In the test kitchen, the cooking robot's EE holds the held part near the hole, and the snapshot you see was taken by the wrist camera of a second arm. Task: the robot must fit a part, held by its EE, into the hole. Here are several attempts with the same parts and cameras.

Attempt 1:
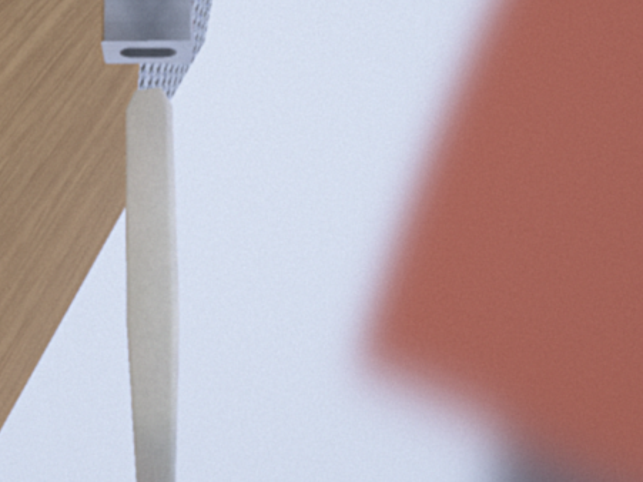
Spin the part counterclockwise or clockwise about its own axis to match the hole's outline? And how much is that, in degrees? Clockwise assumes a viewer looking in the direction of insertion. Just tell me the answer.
clockwise, 22°

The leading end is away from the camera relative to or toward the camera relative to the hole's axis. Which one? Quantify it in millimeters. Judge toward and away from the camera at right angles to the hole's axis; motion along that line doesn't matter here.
0.0 mm

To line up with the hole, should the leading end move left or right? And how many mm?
0.0 mm

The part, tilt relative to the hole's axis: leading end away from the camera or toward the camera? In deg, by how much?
toward, 2°

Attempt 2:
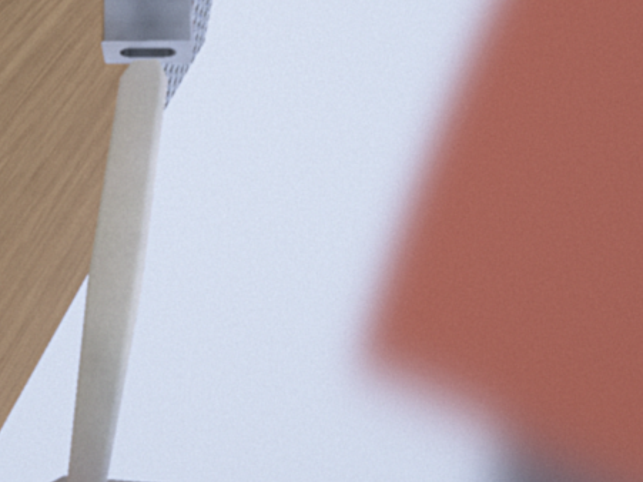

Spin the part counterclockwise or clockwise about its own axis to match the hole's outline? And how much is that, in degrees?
clockwise, 21°

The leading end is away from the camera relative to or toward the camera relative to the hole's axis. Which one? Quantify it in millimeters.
toward, 2.7 mm

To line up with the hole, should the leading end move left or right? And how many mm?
right, 0.5 mm

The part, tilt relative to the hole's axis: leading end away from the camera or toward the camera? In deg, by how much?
away, 2°

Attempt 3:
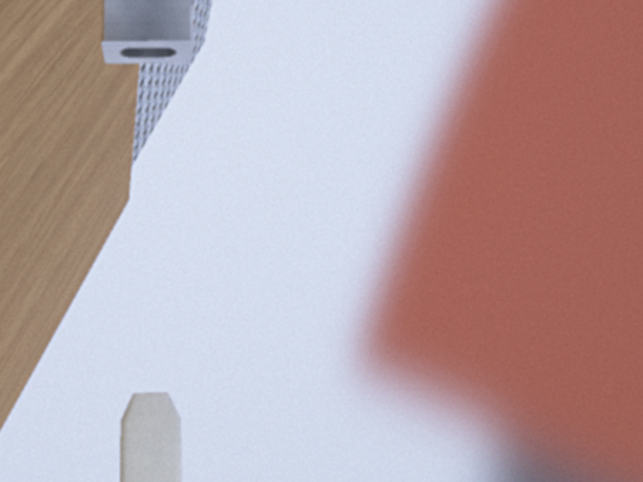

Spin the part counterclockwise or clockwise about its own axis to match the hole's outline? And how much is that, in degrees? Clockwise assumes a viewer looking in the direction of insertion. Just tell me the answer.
0°

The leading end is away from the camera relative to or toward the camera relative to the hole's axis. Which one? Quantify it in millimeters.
0.0 mm

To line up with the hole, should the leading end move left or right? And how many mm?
0.0 mm

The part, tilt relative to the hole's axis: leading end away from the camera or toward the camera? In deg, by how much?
0°

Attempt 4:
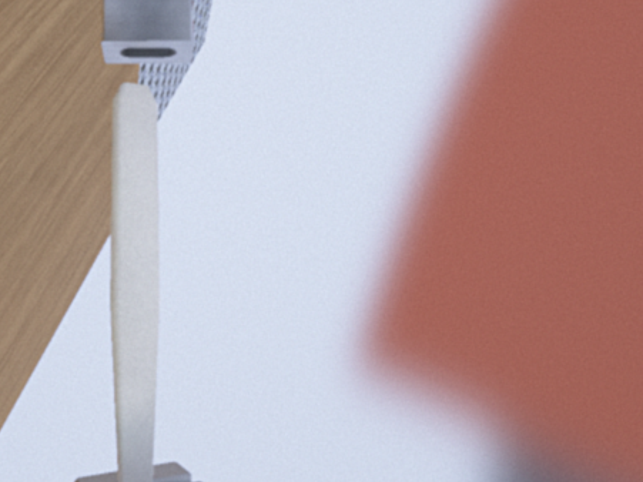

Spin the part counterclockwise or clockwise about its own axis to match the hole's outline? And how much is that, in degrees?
counterclockwise, 27°

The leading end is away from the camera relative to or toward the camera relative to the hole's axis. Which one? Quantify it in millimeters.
away, 4.4 mm

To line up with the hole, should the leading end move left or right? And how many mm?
right, 2.9 mm

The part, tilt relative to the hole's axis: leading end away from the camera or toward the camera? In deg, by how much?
toward, 3°
